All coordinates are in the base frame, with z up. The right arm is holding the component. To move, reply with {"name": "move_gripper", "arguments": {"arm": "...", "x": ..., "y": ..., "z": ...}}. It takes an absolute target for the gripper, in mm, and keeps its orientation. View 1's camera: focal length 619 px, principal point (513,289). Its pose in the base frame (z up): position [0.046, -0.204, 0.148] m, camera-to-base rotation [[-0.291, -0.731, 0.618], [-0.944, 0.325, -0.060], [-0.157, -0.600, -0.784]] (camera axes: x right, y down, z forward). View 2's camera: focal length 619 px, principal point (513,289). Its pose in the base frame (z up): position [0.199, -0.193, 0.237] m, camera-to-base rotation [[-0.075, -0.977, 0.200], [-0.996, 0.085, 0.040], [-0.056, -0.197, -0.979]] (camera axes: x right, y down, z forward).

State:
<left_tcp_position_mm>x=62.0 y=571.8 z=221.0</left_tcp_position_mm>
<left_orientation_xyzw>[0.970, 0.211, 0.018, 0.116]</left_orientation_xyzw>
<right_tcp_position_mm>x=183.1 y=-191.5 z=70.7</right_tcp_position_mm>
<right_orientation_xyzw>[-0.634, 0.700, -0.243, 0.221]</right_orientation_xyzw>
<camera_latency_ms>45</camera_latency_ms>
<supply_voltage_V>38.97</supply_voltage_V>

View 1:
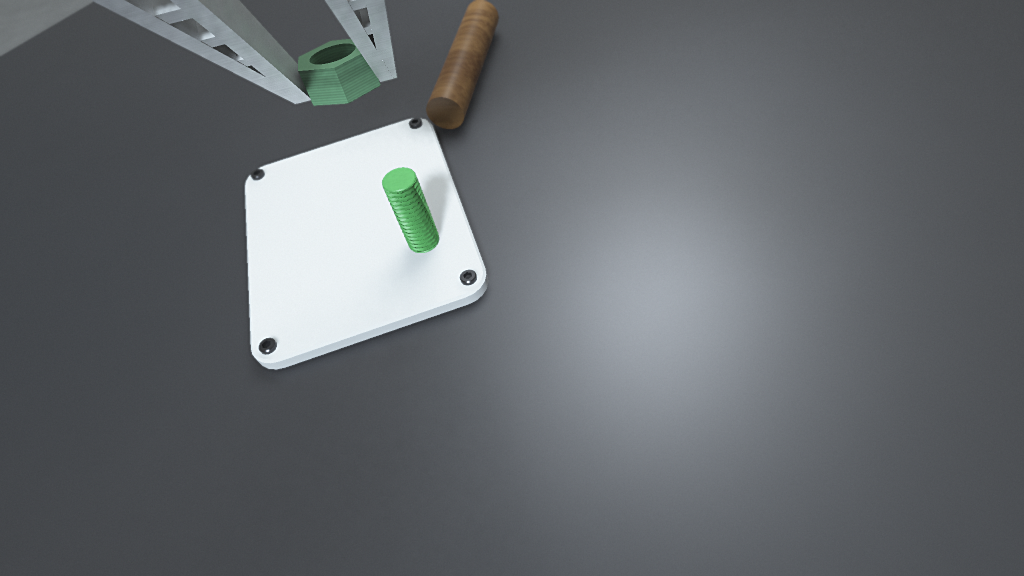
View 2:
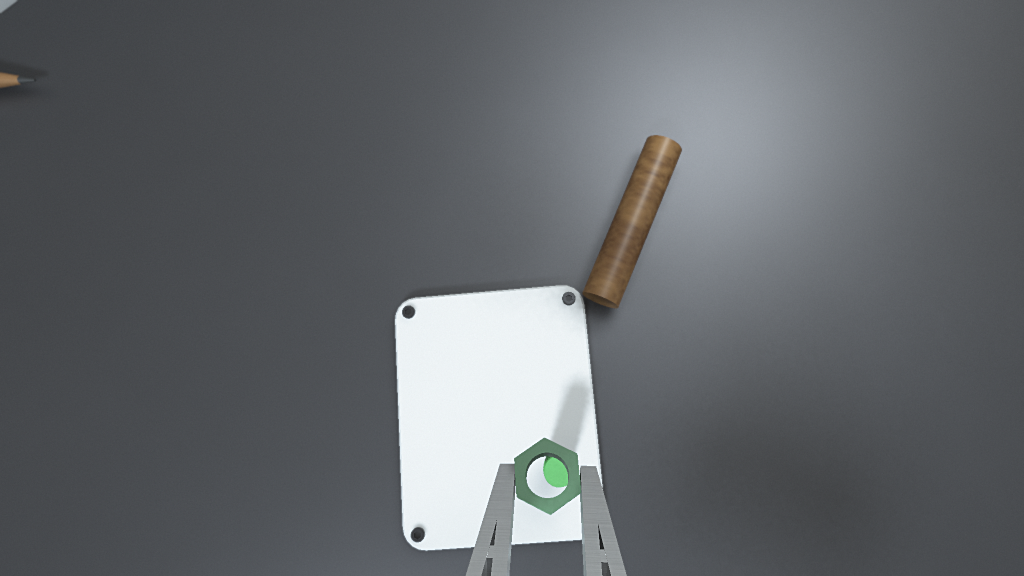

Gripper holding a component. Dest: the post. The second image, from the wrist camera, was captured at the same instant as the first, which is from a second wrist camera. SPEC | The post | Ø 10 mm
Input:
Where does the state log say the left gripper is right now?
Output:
x=62.0 y=571.8 z=221.0

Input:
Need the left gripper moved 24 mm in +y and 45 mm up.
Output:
{"name": "move_gripper", "arguments": {"arm": "left", "x": 62.0, "y": 595.8, "z": 266.0}}
